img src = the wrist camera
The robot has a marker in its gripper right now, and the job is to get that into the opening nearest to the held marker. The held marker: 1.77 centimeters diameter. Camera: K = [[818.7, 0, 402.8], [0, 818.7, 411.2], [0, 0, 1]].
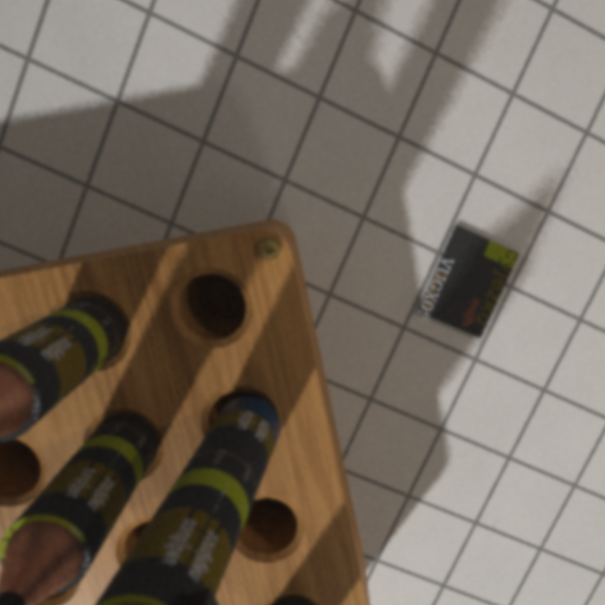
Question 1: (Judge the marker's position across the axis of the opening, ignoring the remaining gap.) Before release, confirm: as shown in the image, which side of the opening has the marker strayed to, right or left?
Right
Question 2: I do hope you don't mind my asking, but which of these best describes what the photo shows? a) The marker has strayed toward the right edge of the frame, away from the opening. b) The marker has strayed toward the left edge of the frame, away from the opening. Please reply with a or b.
a
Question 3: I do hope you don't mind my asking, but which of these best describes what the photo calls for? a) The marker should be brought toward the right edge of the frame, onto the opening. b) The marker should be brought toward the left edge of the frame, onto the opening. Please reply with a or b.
b
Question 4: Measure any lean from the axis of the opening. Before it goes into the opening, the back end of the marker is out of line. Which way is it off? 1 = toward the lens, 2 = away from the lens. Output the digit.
2
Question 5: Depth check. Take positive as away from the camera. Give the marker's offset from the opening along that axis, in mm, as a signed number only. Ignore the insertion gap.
-1
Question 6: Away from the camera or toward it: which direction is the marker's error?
Toward the camera.
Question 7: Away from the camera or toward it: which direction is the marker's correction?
Away from the camera.
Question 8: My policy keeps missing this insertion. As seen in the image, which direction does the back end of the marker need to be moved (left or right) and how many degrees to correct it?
Right, 4.3 degrees
